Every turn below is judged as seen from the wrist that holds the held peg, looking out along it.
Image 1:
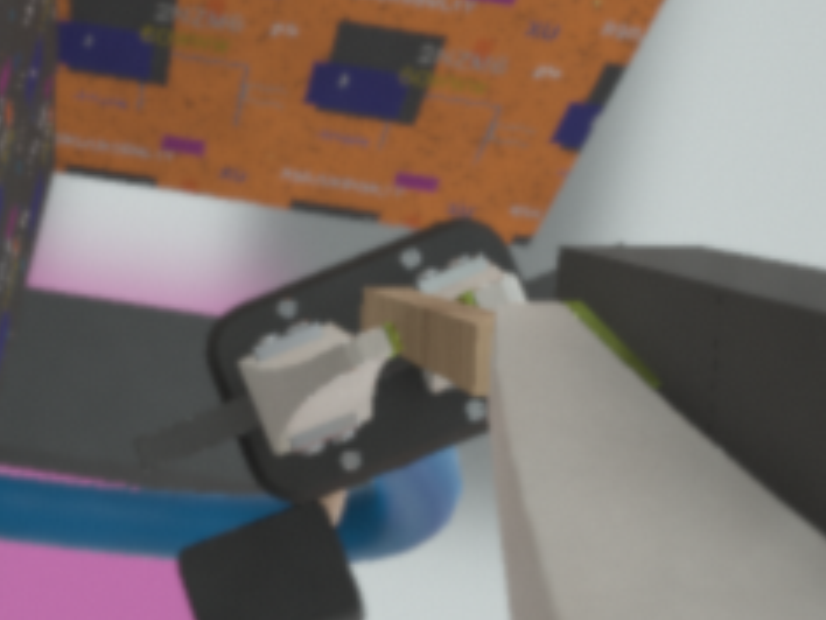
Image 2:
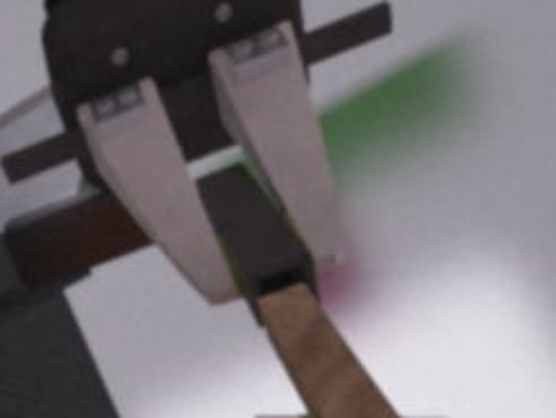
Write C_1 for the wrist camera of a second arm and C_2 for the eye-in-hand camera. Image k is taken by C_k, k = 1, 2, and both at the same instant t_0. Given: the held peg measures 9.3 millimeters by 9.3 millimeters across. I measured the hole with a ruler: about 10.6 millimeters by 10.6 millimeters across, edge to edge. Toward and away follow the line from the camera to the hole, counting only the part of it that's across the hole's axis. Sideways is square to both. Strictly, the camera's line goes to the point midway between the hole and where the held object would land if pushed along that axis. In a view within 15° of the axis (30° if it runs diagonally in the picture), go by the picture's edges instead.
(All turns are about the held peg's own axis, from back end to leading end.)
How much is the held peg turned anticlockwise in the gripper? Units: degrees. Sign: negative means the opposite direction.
23
